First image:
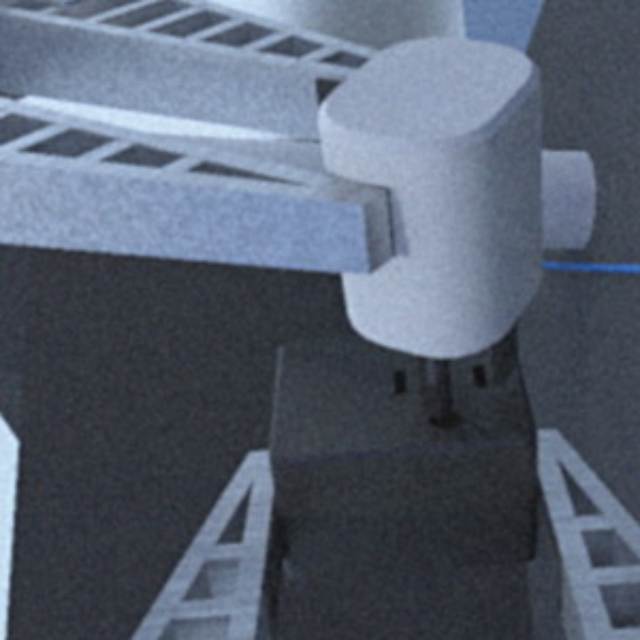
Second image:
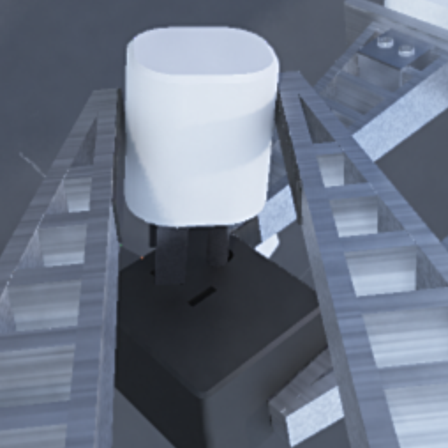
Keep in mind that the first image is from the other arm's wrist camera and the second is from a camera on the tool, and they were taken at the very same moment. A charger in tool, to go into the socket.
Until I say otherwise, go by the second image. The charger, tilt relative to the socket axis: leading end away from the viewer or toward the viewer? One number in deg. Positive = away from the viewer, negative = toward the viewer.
-3
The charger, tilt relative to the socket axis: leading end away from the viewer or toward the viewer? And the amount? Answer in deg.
3° toward
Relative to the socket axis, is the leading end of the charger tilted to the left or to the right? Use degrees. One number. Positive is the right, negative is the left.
-8
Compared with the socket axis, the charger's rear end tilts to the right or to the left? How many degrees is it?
8° right
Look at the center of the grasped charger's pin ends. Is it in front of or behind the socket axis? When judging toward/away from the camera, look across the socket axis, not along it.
Behind
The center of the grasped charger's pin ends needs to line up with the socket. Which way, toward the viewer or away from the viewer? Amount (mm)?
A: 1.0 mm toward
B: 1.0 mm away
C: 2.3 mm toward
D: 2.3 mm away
A
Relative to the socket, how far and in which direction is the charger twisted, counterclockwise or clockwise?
It's twisted 32° clockwise.
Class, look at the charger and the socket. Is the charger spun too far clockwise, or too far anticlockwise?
clockwise
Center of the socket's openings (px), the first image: x=442, y=397
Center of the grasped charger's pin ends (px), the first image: x=455, y=384
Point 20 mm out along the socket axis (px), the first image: x=436, y=282
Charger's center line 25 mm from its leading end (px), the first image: x=443, y=252
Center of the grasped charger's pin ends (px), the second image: x=189, y=262
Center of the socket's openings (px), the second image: x=201, y=269
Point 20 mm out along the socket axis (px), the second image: x=192, y=194
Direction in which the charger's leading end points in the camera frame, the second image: [-0.06, 0.92, 0.39]
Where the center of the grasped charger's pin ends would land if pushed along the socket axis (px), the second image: x=190, y=267
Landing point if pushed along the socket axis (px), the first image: x=455, y=391
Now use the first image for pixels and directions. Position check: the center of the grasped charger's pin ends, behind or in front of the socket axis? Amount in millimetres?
1.4 mm behind
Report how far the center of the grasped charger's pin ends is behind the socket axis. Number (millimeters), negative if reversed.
1.4
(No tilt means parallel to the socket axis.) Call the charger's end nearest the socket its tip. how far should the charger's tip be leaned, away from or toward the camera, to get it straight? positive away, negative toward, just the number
-9°
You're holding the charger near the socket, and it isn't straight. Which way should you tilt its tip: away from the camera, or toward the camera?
toward
